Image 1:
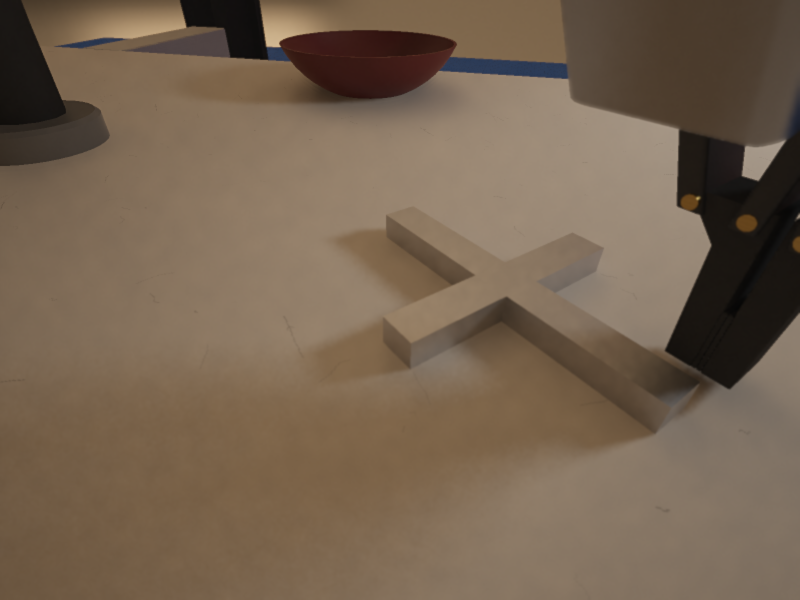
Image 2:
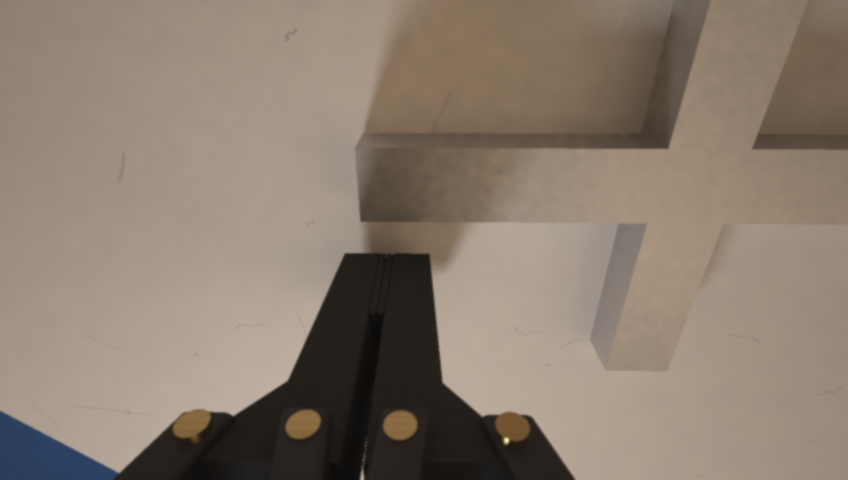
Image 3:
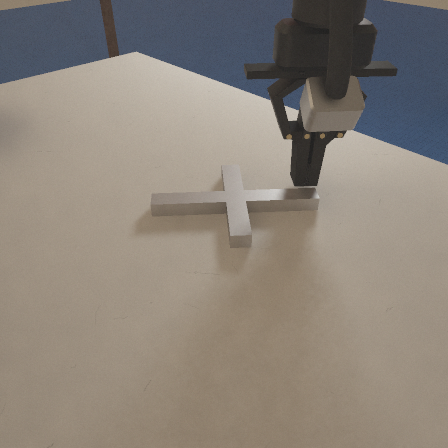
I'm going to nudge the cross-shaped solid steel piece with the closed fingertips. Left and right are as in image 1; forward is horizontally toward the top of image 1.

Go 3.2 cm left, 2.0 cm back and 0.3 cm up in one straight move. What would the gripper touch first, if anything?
The cross-shaped solid steel piece
